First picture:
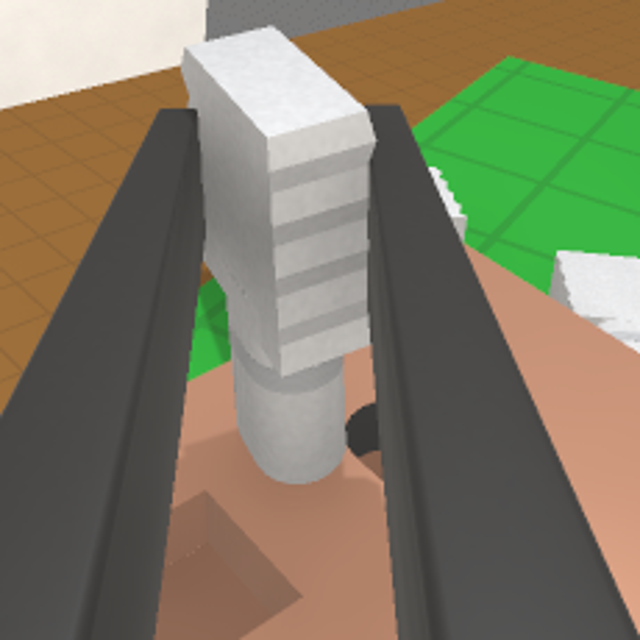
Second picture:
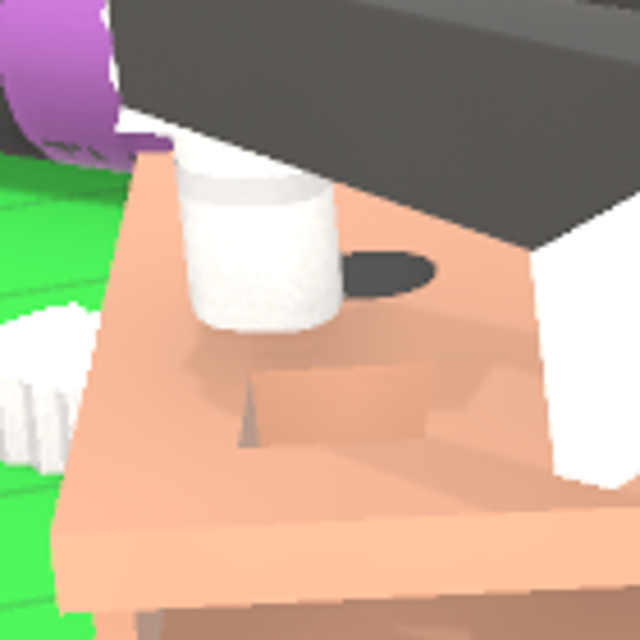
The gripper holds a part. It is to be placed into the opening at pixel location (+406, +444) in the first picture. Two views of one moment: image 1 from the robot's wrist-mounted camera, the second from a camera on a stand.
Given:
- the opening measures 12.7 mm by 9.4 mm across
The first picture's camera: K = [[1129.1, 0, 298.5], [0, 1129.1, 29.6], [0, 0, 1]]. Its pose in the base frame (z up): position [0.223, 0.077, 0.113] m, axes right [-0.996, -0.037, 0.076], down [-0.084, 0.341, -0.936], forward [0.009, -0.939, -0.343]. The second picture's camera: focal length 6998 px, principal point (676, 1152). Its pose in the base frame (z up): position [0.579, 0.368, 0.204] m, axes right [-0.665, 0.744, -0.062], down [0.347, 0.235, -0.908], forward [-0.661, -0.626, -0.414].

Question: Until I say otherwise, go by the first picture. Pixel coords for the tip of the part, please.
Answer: (291, 437)

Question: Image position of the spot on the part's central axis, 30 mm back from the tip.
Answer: (275, 158)

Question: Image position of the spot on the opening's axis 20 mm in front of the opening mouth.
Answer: (415, 265)

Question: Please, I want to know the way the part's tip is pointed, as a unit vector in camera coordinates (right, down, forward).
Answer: [0.04, 0.90, 0.43]

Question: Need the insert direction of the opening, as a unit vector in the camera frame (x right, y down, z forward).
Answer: [0.00, 0.92, 0.40]

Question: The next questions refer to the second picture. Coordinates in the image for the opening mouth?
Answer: (356, 275)

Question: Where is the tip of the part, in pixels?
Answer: (268, 307)

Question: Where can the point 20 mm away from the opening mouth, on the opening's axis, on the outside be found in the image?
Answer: (334, 34)

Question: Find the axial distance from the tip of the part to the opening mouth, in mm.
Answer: 1.4 mm

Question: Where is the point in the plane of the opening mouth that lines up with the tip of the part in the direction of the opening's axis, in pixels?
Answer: (270, 324)

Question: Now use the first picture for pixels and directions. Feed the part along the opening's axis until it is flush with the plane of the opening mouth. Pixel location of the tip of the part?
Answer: (291, 448)

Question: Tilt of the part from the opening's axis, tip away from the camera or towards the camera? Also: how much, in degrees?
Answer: away, 2°

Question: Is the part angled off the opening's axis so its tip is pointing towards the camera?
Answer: no

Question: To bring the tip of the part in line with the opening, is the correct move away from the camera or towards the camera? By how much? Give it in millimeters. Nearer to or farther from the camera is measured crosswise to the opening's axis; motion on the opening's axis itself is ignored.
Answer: away, 1.1 mm

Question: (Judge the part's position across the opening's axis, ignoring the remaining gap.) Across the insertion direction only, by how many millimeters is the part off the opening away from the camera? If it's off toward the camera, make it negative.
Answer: -1.1 mm

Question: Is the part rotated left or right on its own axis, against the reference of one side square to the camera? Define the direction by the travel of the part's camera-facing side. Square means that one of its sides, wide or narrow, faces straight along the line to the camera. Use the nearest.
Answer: right

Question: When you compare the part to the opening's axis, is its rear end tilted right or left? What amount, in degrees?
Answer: left, 2°

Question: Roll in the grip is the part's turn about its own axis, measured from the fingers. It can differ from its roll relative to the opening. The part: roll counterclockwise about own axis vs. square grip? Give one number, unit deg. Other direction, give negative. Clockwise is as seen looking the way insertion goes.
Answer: 25

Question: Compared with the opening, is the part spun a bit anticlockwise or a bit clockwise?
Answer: clockwise
